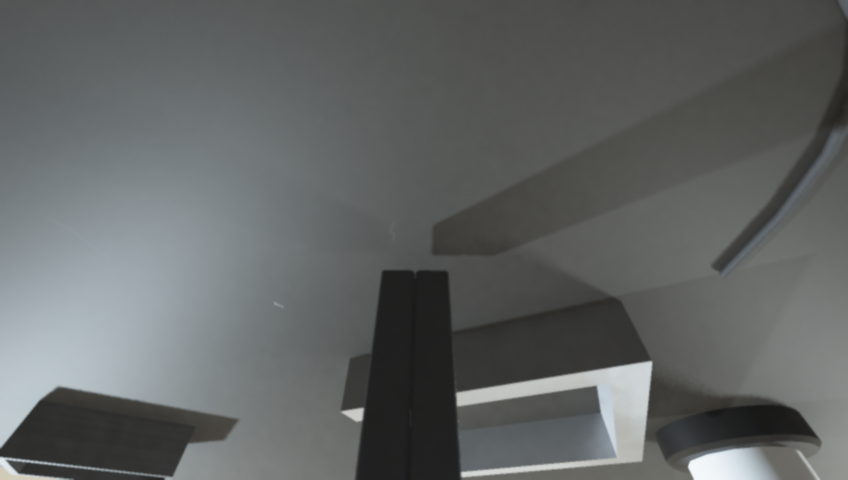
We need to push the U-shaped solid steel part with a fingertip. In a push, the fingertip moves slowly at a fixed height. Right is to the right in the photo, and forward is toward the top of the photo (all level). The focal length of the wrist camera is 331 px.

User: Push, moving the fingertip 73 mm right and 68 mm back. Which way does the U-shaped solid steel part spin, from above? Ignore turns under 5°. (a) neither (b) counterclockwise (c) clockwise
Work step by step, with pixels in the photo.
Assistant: The push goes from (415, 283) to (567, 372).
In the photo, it goes mostly right.
The center of mass is at (542, 410). Projected to the push's height, it's at (540, 404).
The push's line passes above the center of mass.
Pushing right, above the center of mass, turns it clockwise.
Answer: c

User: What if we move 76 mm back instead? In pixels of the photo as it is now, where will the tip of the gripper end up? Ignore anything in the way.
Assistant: (418, 379)

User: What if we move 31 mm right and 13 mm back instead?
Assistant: (498, 305)

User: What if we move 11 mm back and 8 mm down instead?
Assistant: (416, 286)

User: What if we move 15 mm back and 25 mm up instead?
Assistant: (414, 374)
